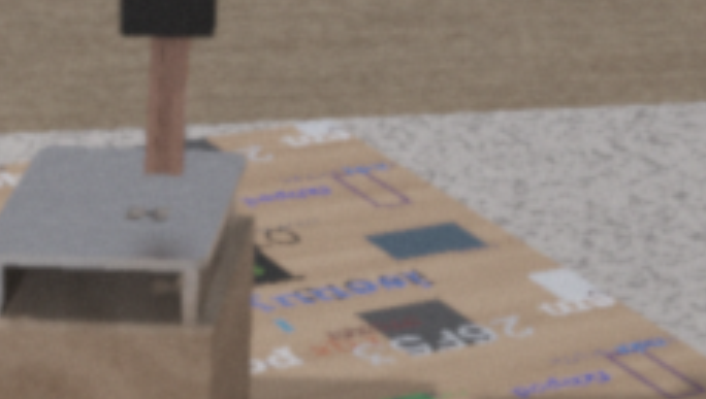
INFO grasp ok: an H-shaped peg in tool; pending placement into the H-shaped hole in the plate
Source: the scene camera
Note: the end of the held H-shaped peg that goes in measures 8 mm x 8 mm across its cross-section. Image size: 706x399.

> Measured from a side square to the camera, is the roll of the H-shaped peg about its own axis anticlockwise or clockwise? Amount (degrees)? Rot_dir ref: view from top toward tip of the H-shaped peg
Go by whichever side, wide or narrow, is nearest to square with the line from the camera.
Unclear from this view: somewhere between 23 degrees clockwise and 17 degrees anticlockwise. I'd look again from closer, or from another side.
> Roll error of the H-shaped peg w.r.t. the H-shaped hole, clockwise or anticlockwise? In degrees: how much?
Unclear from this view: somewhere between 12 degrees clockwise and 28 degrees anticlockwise. I'd look again from closer, or from another side.
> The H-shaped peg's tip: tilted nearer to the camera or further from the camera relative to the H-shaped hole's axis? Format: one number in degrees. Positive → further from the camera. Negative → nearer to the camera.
-15
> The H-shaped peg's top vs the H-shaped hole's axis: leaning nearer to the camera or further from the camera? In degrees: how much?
Further, 15 degrees
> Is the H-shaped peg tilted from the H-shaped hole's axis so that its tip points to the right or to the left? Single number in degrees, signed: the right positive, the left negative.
-1
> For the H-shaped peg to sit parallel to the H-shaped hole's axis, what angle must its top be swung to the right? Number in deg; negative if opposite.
-1
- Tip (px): (163, 174)
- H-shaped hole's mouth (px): (148, 213)
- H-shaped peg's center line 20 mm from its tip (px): (168, 85)
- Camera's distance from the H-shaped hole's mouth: 69.9 cm
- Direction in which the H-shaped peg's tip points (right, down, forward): [-0.03, 1.00, -0.07]
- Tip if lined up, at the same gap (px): (149, 173)
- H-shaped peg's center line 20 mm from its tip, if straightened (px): (165, 89)
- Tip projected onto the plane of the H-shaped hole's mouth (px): (162, 214)
